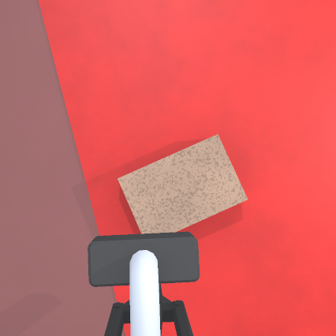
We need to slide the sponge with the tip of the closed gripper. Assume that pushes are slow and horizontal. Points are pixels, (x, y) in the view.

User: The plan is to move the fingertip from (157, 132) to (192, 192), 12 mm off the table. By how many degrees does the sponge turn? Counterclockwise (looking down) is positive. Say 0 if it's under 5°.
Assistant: -22
